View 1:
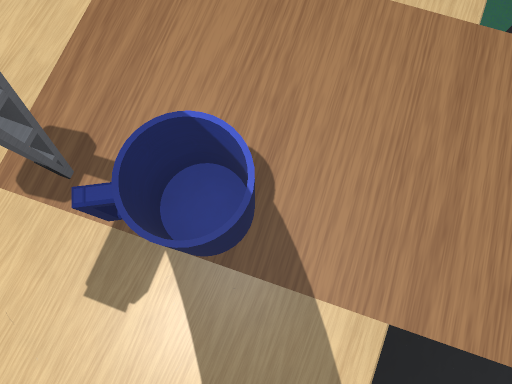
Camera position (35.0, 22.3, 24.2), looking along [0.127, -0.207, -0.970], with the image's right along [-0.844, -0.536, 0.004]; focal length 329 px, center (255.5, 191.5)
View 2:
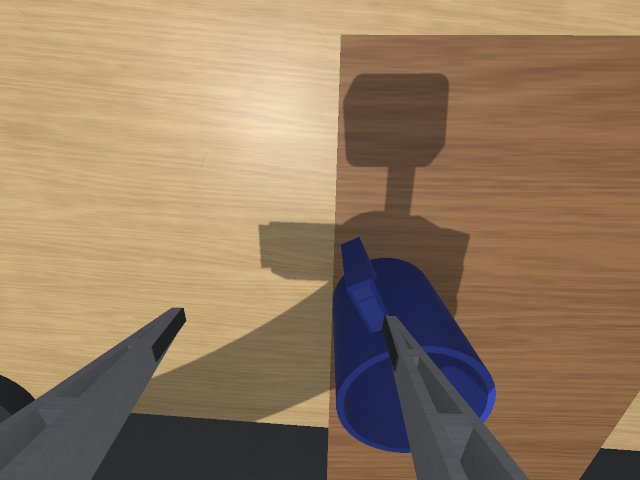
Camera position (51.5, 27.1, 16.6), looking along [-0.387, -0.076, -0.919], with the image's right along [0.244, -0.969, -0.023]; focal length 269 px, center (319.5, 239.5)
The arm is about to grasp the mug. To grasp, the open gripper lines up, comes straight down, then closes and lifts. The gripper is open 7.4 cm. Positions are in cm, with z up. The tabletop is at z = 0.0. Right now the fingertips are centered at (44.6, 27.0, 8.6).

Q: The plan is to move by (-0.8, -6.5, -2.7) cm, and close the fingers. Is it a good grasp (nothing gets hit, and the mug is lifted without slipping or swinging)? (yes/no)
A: yes

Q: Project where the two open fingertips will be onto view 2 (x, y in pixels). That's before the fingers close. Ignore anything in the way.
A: (341, 318) and (491, 324)

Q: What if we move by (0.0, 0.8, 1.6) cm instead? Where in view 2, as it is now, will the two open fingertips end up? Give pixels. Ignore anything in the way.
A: (135, 341) and (368, 351)

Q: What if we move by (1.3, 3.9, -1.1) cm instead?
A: (98, 246) and (291, 253)

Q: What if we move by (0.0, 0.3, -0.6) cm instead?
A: (184, 302) and (372, 310)

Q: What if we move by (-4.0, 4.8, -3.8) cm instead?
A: (126, 307) and (260, 313)

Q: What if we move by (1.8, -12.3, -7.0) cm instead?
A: (440, 260) and (560, 265)

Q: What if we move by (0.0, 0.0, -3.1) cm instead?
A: (216, 272) and (370, 278)

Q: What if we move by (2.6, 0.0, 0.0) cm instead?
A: (189, 254) and (408, 263)

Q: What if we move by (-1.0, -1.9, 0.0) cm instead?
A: (233, 344) and (421, 352)
